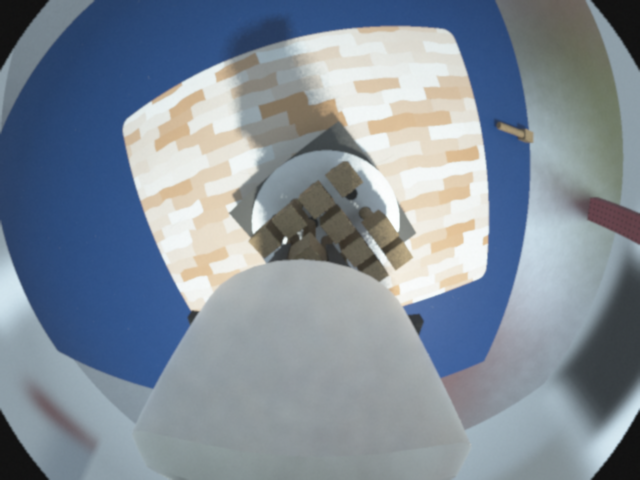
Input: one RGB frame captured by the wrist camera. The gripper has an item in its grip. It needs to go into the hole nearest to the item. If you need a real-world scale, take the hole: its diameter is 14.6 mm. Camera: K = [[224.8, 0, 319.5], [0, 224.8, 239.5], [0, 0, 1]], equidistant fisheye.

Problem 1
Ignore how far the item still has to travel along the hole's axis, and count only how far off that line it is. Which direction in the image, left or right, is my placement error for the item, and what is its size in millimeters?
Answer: Left, 2.3 mm
